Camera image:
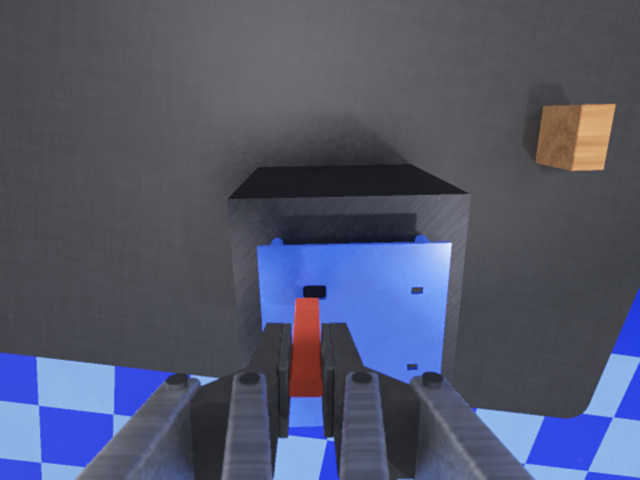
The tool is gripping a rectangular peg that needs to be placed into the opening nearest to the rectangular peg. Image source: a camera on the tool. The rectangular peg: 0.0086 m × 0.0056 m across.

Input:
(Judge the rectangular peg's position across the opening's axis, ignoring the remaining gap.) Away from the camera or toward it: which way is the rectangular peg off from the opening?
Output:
away
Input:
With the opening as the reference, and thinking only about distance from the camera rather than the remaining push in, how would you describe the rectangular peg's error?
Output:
Further from the camera than the target
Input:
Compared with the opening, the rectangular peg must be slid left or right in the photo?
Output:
Right
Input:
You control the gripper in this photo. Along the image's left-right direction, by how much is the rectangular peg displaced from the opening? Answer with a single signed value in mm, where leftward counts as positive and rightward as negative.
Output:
+2.8 mm
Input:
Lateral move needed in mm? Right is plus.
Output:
2.8 mm
